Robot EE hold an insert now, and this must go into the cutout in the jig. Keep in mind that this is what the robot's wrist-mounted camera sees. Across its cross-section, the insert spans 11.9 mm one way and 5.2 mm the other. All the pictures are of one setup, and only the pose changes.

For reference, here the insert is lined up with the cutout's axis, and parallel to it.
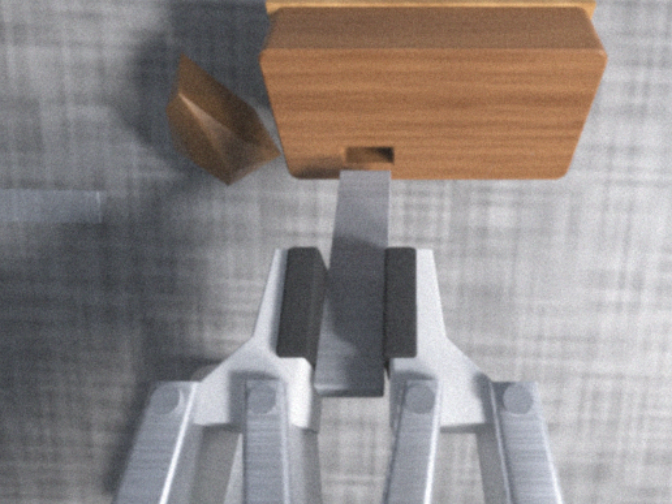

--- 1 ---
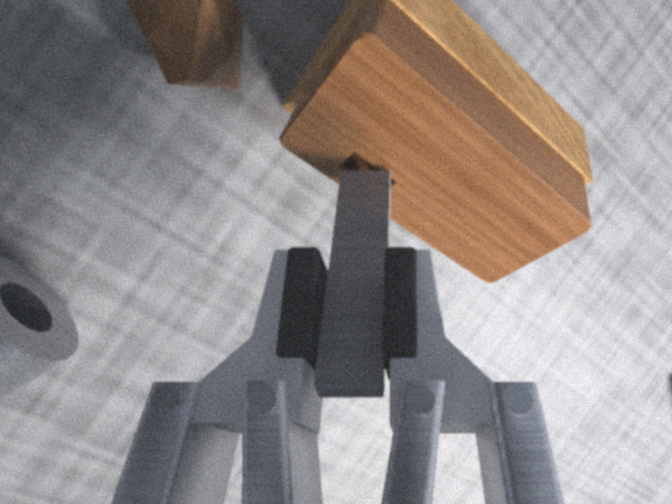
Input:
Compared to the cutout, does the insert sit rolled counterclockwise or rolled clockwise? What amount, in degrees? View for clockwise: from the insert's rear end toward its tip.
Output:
39° counterclockwise
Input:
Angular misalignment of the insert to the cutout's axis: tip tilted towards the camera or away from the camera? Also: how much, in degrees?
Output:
2° towards
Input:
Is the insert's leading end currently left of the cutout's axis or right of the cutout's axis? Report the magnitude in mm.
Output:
0.0 mm
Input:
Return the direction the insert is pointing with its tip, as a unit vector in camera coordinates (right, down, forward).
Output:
[0.00, -0.80, 0.60]

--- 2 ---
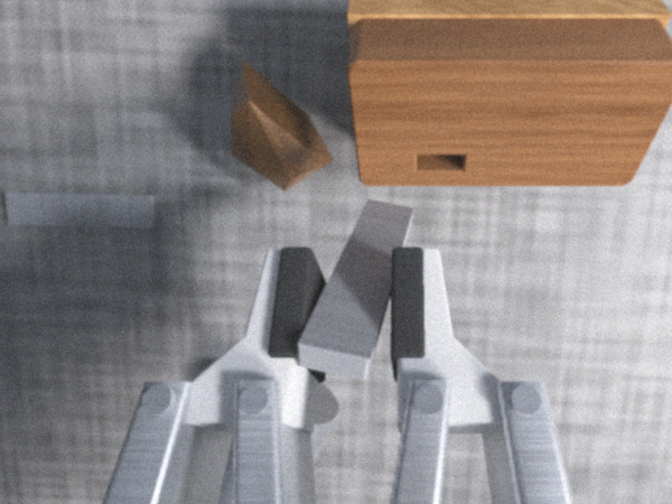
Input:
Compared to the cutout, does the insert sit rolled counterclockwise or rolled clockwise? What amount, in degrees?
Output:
7° clockwise
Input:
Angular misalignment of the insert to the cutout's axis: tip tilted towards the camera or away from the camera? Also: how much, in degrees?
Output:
20° away
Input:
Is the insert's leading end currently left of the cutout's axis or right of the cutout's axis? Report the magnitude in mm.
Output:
13.1 mm left
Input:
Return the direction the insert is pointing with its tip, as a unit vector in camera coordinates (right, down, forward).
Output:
[0.14, -0.54, 0.83]

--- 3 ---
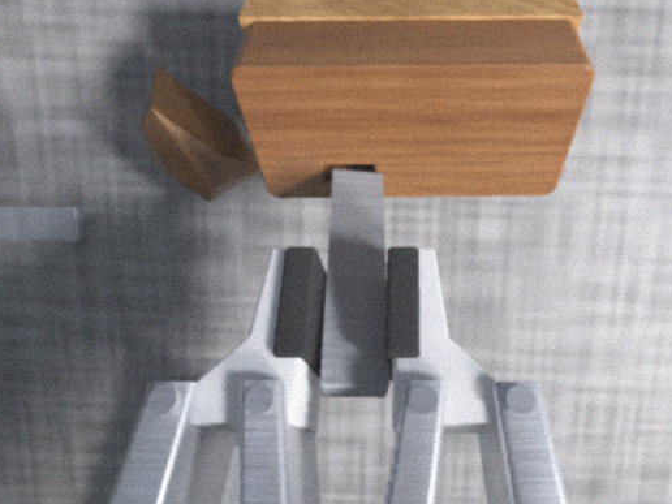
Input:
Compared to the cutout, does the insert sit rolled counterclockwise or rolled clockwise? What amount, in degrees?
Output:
10° clockwise
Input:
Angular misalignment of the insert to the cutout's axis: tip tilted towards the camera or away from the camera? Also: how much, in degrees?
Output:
1° away
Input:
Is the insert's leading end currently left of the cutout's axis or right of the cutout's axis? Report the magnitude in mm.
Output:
2.1 mm right
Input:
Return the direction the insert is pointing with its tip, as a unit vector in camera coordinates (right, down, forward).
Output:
[-0.06, -0.79, 0.61]

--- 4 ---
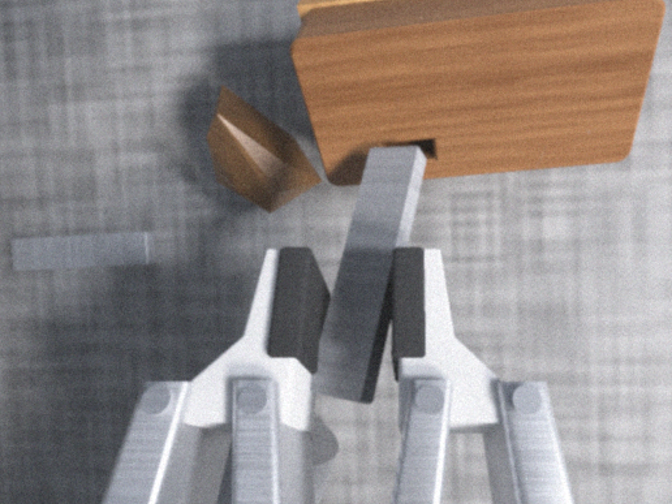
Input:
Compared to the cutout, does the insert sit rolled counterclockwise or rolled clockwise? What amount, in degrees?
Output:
13° counterclockwise
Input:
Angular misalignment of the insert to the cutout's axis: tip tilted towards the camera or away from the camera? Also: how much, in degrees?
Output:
28° towards
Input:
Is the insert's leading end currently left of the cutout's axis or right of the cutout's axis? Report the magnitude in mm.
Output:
2.3 mm left
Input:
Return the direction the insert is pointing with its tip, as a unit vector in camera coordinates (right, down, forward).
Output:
[0.20, -0.93, 0.29]

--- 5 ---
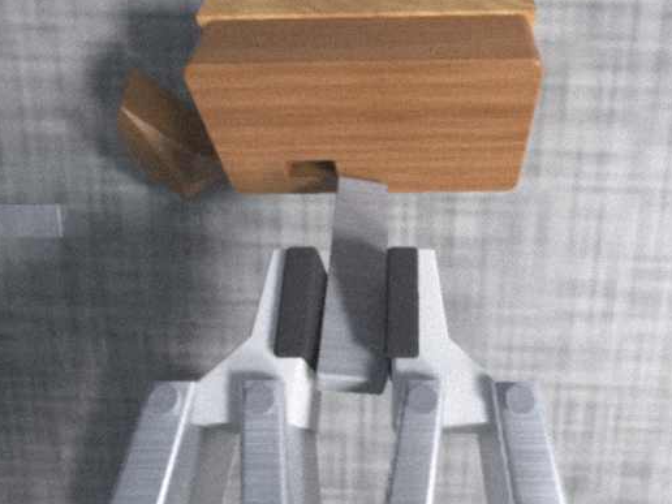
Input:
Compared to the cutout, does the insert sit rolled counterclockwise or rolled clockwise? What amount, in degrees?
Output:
14° clockwise
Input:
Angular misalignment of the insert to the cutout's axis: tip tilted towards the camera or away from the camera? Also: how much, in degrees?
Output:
7° away
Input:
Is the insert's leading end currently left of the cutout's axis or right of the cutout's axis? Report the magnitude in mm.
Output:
13.2 mm right
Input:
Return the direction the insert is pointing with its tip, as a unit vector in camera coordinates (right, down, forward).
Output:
[-0.03, -0.72, 0.69]

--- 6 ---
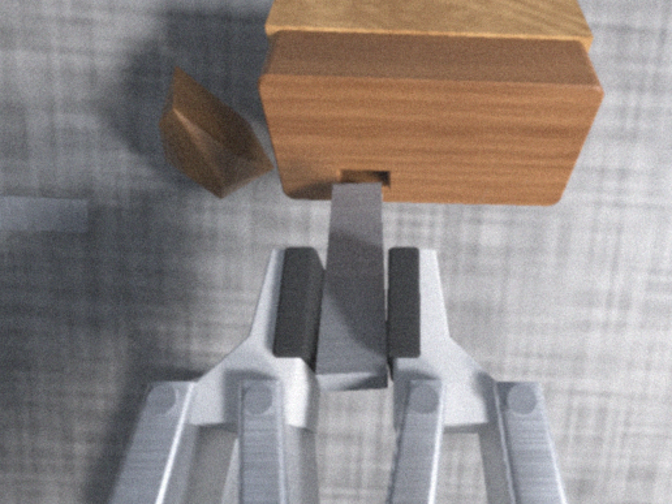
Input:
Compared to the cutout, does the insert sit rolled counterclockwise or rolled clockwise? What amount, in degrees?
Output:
2° counterclockwise
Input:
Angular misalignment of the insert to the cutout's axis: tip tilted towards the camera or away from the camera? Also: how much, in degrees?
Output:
9° away
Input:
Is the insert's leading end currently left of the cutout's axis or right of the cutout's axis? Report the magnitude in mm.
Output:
1.2 mm left
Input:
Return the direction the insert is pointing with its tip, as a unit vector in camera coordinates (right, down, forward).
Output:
[-0.06, -0.70, 0.71]

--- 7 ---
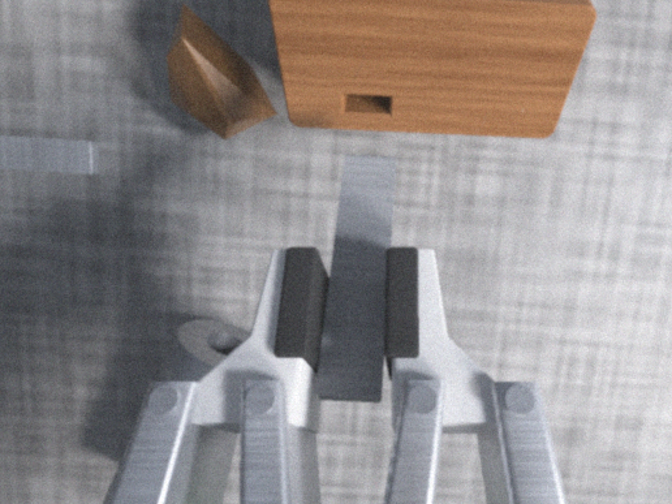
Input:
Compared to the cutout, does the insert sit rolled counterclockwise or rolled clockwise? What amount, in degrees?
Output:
0°
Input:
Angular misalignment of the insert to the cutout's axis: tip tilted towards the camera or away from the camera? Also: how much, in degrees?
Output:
11° towards
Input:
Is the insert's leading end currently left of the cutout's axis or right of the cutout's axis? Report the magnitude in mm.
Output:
2.1 mm right
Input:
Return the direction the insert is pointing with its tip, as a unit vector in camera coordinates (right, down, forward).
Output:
[0.04, -0.90, 0.44]
